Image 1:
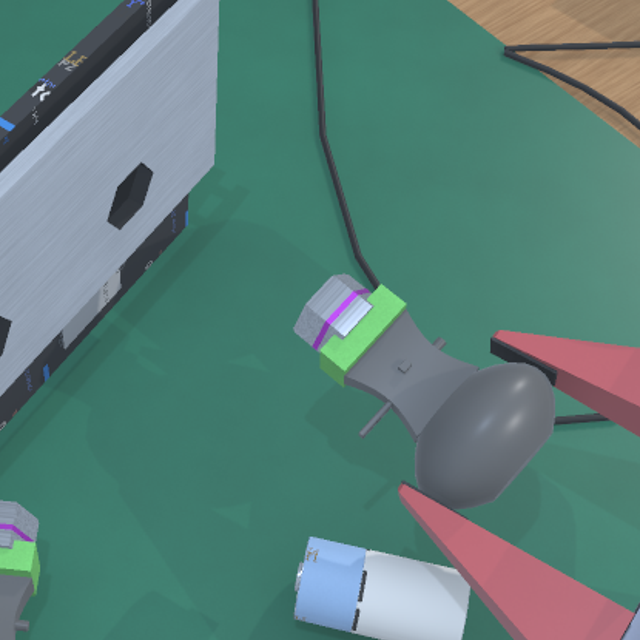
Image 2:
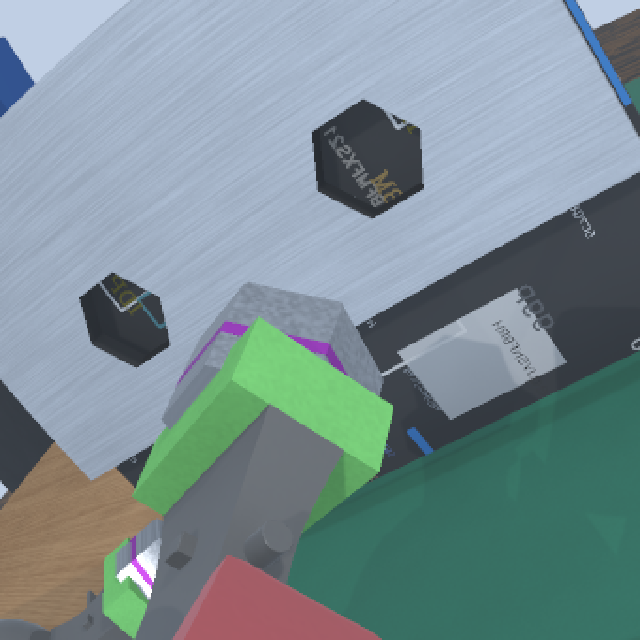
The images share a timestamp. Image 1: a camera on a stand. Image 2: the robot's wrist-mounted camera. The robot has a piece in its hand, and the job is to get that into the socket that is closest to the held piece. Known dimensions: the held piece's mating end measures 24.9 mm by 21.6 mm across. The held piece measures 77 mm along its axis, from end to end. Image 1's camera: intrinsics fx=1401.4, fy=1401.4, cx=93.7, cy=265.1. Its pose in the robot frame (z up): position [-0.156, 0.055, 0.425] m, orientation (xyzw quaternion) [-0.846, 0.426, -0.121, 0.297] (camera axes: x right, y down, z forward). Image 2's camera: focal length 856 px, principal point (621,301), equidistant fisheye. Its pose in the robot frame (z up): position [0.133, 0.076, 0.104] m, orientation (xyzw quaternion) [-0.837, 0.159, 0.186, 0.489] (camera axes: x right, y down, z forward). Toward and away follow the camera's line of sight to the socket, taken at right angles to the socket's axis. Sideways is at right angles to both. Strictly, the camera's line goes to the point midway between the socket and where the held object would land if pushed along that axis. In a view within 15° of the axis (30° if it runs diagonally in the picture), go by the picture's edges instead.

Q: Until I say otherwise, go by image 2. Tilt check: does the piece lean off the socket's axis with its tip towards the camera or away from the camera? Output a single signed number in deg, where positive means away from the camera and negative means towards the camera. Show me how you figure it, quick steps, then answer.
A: If it were straight, the piece would be seen about 35° from end-on
It's seen about 45° from end-on
Its tail end leans 45 - 35 = 10° away from the camera, so its tip points towards the camera
So: -10
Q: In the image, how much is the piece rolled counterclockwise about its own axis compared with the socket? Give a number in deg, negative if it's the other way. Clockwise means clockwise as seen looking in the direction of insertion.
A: 16
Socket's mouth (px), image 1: (130,196)
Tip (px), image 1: (318,300)
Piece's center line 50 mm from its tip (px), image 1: (448,406)
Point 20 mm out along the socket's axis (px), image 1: (180,224)
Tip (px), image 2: (291,353)
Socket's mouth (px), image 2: (367,160)
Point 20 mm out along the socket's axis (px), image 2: (347,196)
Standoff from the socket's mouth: 71.0 mm
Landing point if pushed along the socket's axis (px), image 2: (381,168)
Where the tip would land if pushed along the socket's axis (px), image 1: (133,199)
